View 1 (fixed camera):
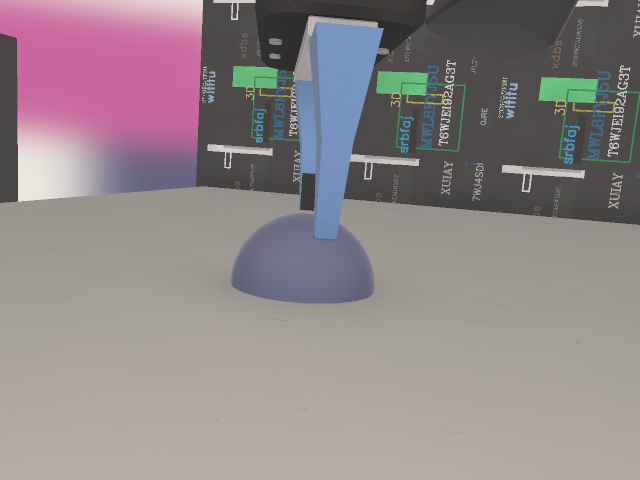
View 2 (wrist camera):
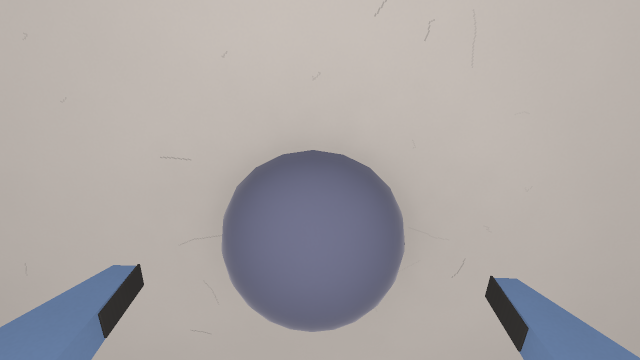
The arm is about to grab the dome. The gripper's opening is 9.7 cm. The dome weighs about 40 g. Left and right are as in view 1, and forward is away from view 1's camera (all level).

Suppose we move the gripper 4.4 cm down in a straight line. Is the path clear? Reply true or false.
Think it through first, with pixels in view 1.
Path of the gripper's tip: (313, 221) to (306, 320)
Height above the table: 2.8 cm to -1.6 cm
After 3.0 cm, a finger hits the table at (327, 319).
Answer: false
